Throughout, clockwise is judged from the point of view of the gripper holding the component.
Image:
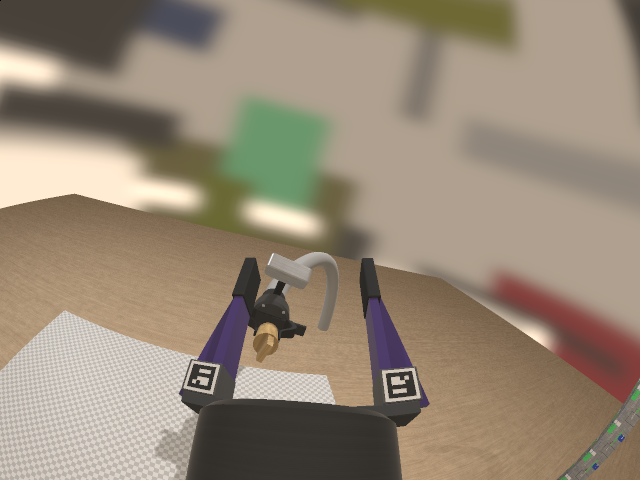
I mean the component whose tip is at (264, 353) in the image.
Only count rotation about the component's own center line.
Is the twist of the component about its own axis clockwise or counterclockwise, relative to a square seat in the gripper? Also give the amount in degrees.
Counterclockwise, 12°
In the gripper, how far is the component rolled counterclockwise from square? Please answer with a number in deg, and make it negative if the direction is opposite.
+12
